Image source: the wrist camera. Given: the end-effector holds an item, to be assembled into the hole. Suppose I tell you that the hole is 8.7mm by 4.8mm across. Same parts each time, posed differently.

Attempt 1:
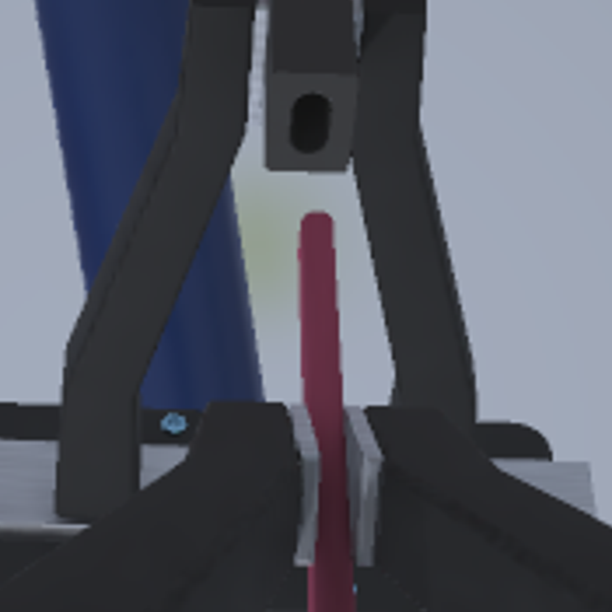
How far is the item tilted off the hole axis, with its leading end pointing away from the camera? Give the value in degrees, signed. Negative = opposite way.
0
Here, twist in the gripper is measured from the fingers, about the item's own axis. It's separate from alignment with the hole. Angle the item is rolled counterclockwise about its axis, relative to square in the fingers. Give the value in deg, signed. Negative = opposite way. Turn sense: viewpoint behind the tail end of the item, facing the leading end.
0
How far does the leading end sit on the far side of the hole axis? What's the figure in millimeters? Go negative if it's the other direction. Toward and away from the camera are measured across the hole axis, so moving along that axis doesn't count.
0
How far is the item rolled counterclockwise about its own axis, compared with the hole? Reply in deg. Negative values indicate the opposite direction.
0
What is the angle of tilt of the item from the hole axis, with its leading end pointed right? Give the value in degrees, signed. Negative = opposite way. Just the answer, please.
0
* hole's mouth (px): (310, 124)
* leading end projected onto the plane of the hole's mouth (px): (310, 124)

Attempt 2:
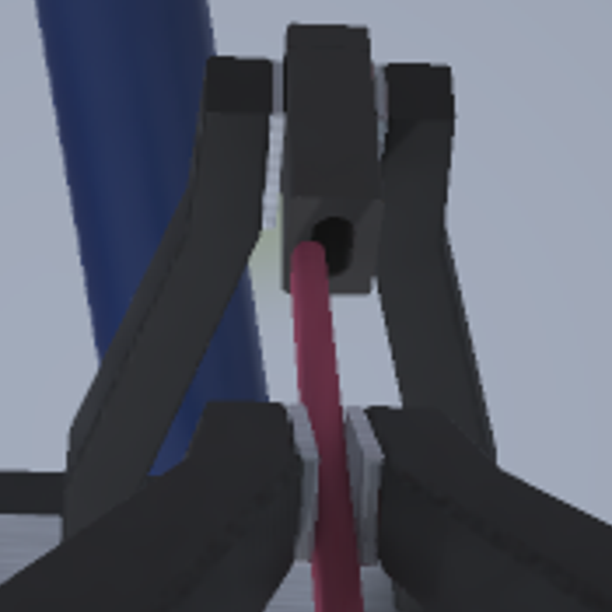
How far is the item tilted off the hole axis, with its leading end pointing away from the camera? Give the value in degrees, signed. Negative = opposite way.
9
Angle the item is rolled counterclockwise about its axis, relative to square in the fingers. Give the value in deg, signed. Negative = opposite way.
0
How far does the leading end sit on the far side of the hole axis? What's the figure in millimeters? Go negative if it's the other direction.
2
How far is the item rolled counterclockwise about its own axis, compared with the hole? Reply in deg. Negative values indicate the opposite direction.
0
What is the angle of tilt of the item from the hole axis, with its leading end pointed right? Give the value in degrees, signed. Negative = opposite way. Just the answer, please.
-2
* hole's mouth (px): (331, 247)
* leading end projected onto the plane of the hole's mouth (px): (307, 260)

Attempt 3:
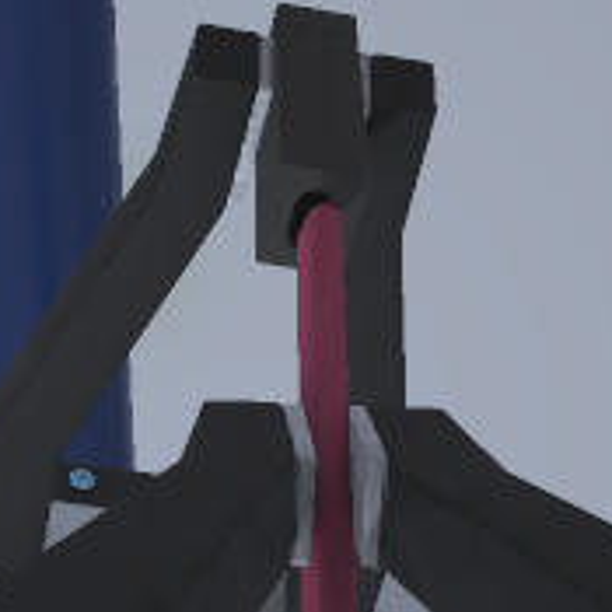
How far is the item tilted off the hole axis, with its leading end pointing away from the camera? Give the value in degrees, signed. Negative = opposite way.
-2
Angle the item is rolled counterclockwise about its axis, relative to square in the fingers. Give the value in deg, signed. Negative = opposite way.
-13
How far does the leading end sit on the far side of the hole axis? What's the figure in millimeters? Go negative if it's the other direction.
-2
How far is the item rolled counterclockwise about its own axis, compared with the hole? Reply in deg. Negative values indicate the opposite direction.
-4
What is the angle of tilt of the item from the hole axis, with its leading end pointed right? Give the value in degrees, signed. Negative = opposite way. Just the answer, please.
1
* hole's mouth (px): (311, 221)
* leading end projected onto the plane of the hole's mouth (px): (317, 205)

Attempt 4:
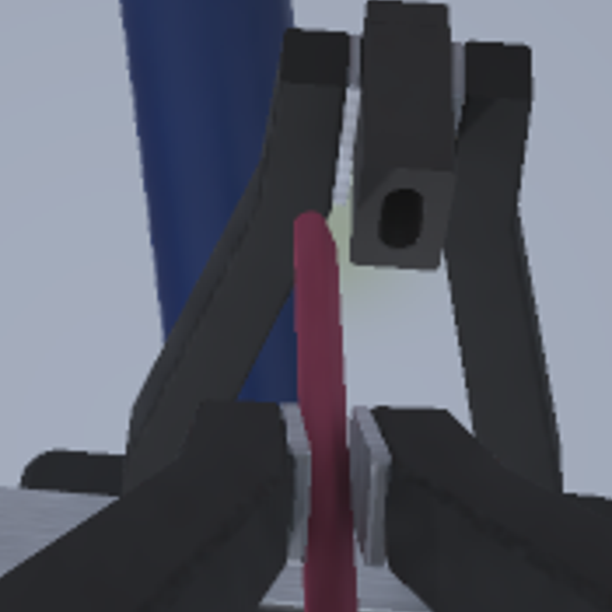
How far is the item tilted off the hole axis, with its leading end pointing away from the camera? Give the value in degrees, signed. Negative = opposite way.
0
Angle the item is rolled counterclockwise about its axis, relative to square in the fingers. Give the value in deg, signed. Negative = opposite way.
23
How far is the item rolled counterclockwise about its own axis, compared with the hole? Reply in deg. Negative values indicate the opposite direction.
23
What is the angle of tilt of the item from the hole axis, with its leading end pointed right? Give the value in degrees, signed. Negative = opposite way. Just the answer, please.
-4
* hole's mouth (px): (401, 220)
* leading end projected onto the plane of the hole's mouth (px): (316, 215)

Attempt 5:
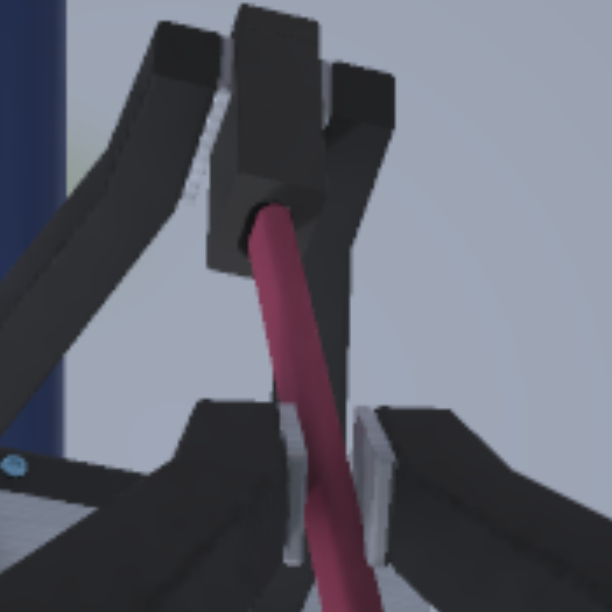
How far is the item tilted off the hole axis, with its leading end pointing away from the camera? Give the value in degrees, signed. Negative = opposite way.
-2
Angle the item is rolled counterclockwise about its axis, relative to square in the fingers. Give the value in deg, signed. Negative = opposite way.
-13
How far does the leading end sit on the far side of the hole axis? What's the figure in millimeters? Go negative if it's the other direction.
-1
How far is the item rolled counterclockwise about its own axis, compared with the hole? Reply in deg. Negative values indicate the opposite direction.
0
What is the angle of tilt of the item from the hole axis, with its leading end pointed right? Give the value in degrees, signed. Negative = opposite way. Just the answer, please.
-8
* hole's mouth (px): (265, 231)
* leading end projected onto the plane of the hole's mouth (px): (268, 221)
